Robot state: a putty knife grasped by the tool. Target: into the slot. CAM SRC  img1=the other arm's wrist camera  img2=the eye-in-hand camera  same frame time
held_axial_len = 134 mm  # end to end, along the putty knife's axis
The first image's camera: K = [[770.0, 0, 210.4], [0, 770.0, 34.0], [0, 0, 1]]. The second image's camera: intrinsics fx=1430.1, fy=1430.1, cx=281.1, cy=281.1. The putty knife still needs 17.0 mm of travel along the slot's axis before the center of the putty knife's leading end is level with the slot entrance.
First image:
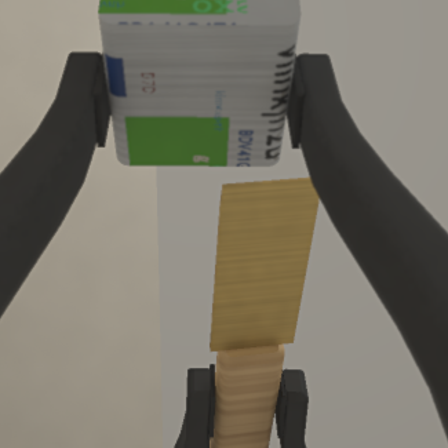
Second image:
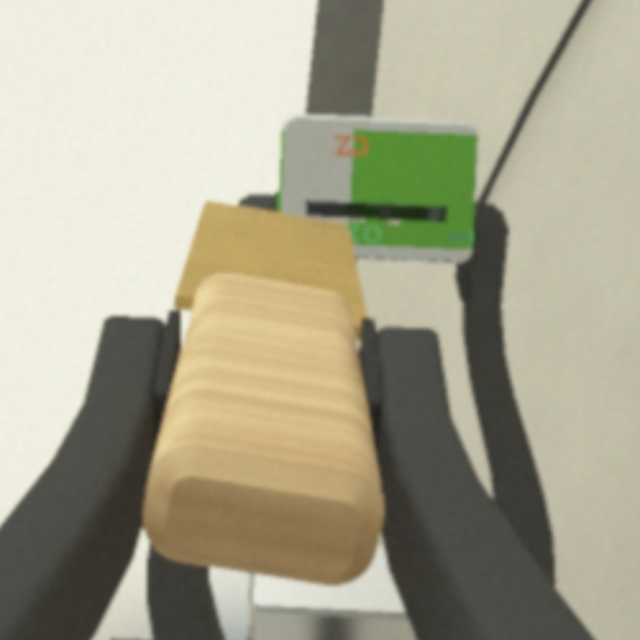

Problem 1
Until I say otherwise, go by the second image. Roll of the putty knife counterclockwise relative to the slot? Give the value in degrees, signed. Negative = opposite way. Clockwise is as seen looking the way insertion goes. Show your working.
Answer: Across its leading end, its midline runs from [206, 202] to [345, 226]
Matched to the slot, that would run from [205, 211] to [346, 217]
So it's rolled about 8° clockwise
=> -8
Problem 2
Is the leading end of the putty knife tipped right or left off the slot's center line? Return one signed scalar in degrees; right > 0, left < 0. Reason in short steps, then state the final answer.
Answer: Leading end at [275, 214]
50 mm back along its center line: [272, 282]
If it were straight, that would be at [266, 213]
The difference has a component of 6.2 px right
At about 7.23 px/mm, that's 6.2 / 7.23 = 0.9 mm
Its tail end leans asin(0.9 / 50) = 1° that way, so its leading end points left
=> -1
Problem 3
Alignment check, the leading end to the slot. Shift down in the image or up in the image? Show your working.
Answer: Leading end at [275, 214], slot at [376, 211]
Gap along the axis ≈ 17.0 mm
Pushed straight in, it lands at [278, 214]
Its miss has a component of 3.5 px down in the image
Scale that way ≈ 5.43 px/mm
Offset = 3.5 / 5.43 = 0.6 mm
=> Up
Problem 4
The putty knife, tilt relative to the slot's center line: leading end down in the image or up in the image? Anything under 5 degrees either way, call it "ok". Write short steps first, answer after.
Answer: Leading end at [275, 214]
50 mm back along its center line: [272, 282]
If it were straight, that would be at [266, 213]
The difference has a component of 69.4 px down in the image
At about 7.24 px/mm, that's 69.4 / 7.24 = 9.6 mm
Its tail end leans asin(9.6 / 50) = 11° that way, so its leading end points up in the image
=> Up
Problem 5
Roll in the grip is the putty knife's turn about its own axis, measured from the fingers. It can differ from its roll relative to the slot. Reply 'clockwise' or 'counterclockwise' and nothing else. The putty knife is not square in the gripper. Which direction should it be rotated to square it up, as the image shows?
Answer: counterclockwise
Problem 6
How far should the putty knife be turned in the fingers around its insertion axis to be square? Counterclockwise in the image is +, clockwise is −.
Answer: 8°
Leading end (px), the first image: [272, 181]
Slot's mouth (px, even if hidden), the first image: [198, 134]
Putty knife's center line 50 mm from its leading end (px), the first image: [256, 305]
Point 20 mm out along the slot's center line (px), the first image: [197, 182]
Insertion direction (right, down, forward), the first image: [0.02, -0.68, -0.73]
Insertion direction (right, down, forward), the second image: [0.02, -0.04, 1.00]
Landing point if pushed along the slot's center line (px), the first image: [277, 140]
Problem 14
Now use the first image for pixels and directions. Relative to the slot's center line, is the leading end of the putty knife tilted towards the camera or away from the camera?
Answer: Away
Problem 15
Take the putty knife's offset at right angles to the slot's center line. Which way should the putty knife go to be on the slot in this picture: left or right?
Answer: left
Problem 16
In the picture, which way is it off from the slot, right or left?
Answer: right
